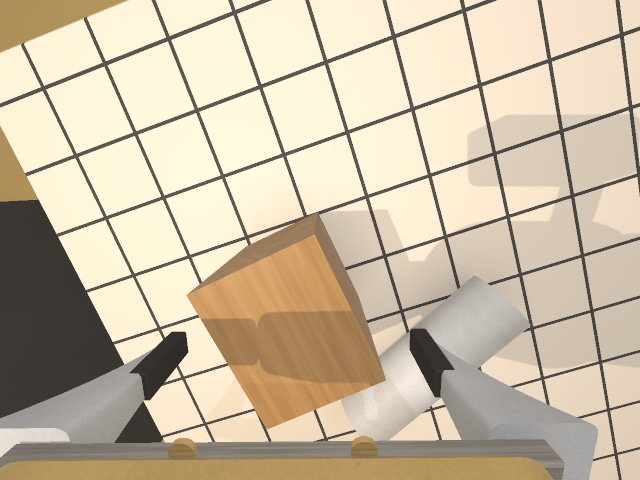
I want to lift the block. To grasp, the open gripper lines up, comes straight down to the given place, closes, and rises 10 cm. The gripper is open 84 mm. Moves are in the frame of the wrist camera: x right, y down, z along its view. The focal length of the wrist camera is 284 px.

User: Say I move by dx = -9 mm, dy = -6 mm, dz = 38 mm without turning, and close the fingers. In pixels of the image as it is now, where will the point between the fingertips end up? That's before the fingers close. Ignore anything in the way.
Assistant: [286, 302]

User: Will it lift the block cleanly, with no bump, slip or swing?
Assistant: Yes

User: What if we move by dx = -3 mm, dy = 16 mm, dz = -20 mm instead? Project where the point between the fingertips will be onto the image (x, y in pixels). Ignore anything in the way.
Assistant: [284, 415]

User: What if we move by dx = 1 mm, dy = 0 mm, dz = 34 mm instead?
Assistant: [305, 316]
